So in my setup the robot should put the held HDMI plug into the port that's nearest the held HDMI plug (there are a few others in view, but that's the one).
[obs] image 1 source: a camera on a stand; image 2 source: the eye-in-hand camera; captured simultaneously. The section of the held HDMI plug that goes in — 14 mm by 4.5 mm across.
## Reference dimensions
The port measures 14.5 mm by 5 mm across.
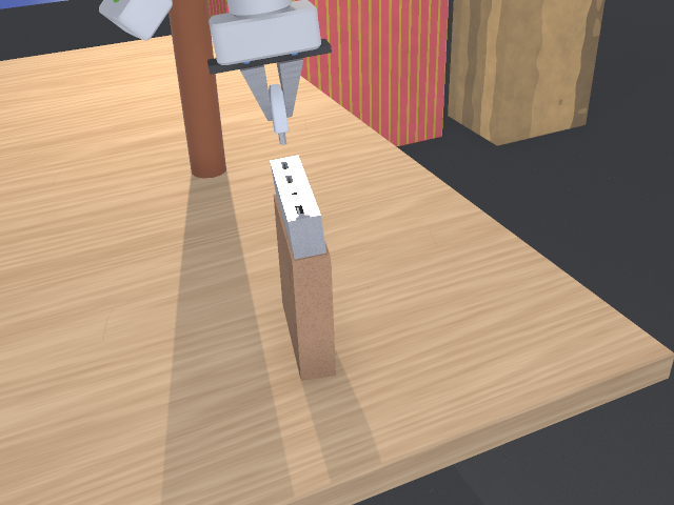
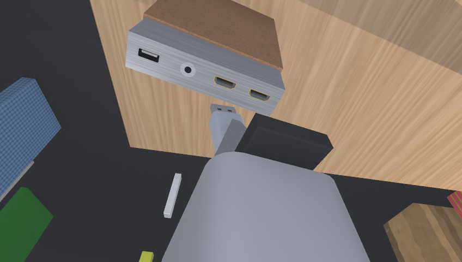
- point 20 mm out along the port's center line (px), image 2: (222, 98)
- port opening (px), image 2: (224, 83)
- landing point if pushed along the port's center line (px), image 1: (289, 179)
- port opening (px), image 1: (289, 179)
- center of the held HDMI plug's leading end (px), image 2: (221, 108)
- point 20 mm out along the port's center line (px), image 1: (285, 155)
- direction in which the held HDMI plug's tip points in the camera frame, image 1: [0.14, 0.95, 0.27]
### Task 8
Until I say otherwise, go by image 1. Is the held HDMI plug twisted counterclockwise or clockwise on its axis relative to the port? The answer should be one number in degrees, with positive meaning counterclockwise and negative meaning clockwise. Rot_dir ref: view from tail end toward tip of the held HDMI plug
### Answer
0
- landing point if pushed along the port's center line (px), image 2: (224, 83)
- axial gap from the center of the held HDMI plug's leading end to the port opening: 30.0 mm
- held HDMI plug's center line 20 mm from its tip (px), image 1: (279, 117)
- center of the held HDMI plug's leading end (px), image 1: (283, 143)
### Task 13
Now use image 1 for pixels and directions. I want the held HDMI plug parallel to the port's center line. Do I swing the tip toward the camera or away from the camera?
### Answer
away
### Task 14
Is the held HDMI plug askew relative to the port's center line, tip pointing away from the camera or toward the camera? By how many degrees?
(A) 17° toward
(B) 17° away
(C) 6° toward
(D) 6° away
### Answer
A
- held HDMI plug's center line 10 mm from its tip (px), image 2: (225, 120)
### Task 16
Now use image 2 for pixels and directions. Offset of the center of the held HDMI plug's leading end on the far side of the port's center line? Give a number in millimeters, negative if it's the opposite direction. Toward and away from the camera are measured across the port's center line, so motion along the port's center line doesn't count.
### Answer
0.0
